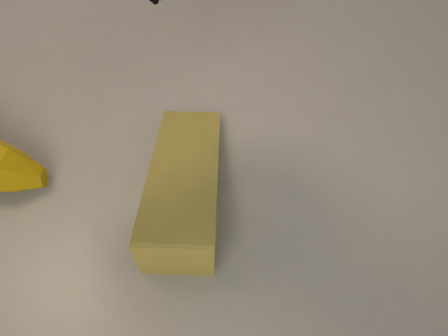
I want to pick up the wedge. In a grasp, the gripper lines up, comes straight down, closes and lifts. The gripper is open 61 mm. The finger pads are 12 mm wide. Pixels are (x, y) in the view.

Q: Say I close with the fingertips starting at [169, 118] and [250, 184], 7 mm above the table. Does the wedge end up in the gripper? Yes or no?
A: No
